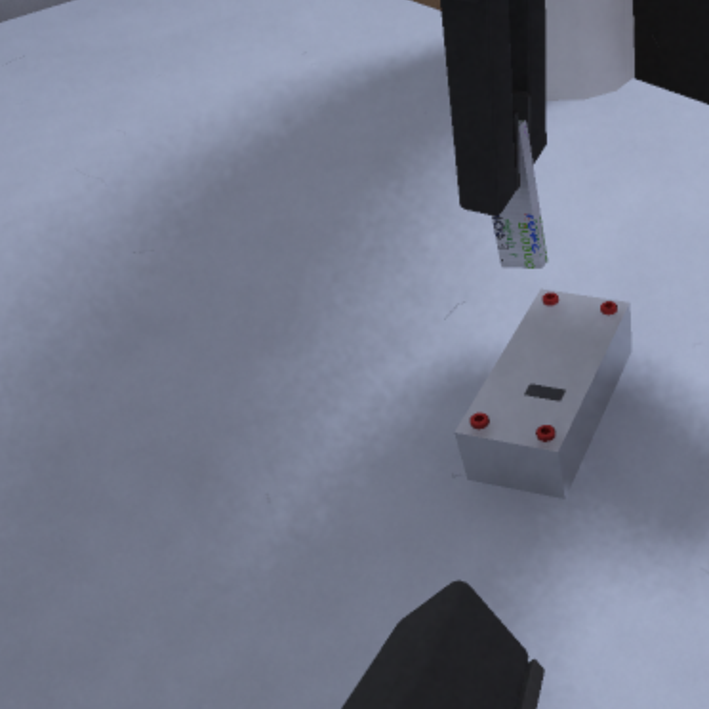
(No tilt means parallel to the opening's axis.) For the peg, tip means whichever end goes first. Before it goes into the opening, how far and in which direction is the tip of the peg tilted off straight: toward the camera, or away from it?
10.1° toward the camera
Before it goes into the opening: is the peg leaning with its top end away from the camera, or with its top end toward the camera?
away
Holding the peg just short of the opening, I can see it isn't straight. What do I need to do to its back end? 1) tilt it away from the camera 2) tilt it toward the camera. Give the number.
2
